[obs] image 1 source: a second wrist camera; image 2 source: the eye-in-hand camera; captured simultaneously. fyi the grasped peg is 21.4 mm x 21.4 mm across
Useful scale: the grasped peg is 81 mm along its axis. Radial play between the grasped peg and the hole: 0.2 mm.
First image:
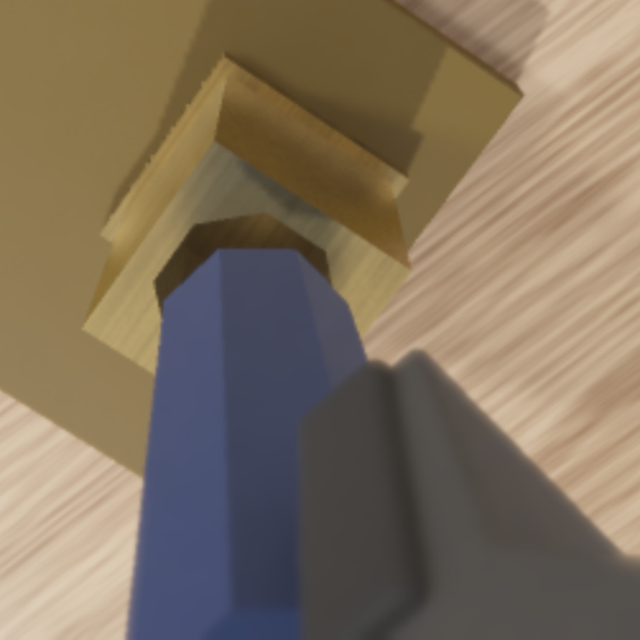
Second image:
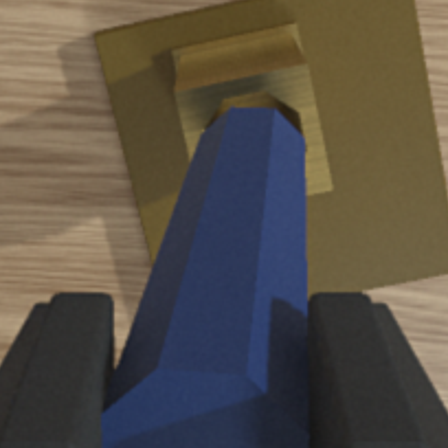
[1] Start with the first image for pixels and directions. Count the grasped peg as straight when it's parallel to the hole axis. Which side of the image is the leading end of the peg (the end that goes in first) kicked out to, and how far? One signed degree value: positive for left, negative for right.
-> 3°

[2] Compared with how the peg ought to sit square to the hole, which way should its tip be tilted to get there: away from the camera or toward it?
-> Toward it

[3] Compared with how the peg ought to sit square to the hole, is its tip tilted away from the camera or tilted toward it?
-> Away from the camera

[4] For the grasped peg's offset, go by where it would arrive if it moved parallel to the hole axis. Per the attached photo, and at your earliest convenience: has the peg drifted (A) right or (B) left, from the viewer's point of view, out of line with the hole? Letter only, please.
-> A
